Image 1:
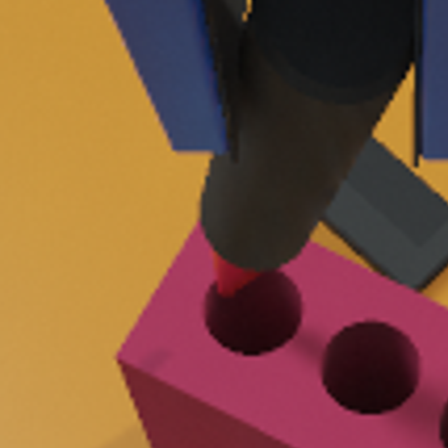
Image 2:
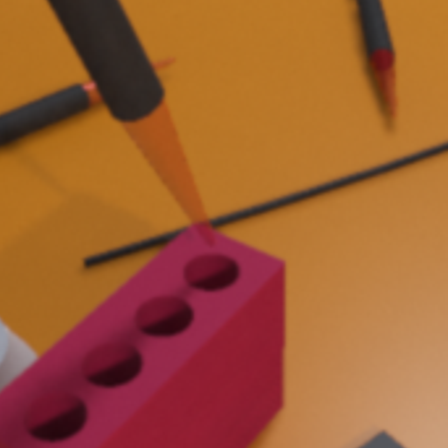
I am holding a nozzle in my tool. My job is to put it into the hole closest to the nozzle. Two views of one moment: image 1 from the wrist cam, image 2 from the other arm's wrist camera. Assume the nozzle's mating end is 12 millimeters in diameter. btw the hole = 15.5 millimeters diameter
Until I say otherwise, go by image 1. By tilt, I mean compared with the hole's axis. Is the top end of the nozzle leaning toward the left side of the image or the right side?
Right side
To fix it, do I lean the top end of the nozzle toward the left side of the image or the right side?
Left side
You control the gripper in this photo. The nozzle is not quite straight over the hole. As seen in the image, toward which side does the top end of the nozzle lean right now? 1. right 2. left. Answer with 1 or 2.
1
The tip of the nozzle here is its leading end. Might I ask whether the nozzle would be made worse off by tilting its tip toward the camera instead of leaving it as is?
No
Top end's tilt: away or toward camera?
toward
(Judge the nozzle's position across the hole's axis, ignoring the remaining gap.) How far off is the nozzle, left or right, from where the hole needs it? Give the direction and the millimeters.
3.5 mm left
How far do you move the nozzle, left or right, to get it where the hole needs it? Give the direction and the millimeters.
3.5 mm right
